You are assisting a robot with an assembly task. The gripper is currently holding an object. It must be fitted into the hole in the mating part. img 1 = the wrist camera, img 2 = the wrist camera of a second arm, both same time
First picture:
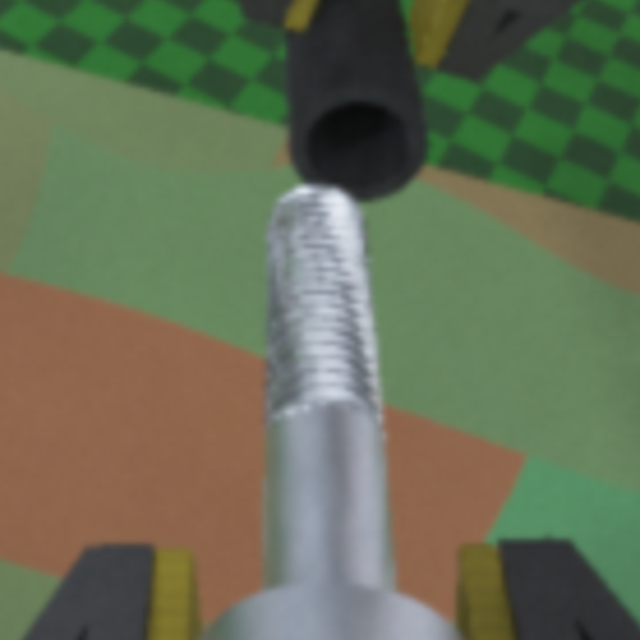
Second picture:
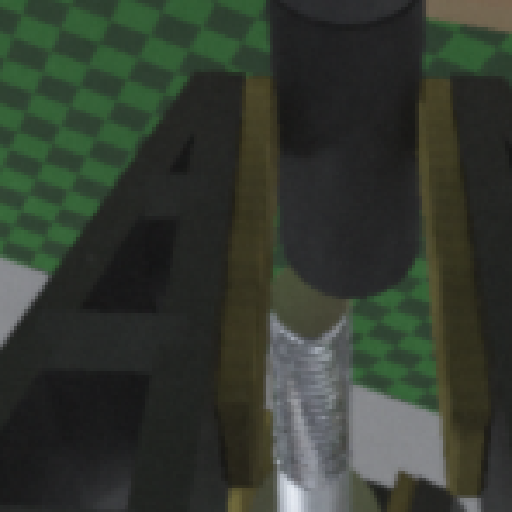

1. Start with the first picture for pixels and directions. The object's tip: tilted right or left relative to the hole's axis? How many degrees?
1° right
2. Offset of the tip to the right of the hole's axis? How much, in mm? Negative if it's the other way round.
-4.1
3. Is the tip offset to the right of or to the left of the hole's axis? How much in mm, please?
4.1 mm left
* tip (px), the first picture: (316, 223)
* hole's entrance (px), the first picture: (358, 145)
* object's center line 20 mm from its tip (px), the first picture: (323, 410)
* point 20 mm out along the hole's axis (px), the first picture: (376, 298)
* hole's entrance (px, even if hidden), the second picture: (349, 230)
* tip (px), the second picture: (309, 297)
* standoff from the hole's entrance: 10.9 mm
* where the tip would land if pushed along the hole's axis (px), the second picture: (306, 215)
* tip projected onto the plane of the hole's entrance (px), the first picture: (312, 146)
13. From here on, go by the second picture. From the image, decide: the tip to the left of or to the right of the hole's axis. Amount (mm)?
3.8 mm left
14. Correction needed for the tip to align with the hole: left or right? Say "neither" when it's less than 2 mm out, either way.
right
